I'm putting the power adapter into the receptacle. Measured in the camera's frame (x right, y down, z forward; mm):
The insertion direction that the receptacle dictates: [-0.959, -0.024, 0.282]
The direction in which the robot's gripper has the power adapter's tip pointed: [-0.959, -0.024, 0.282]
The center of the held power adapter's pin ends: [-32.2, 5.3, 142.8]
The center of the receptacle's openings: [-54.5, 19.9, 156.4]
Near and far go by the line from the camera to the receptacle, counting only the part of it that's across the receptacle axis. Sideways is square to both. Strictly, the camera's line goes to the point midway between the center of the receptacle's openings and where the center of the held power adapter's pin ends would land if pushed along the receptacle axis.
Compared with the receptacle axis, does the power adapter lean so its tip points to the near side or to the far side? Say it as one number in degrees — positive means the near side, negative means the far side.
0.0
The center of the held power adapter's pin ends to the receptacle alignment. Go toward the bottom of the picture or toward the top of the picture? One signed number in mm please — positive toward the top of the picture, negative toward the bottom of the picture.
-14.4
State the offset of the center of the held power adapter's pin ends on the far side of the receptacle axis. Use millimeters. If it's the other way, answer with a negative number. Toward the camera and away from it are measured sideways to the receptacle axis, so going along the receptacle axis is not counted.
-8.3
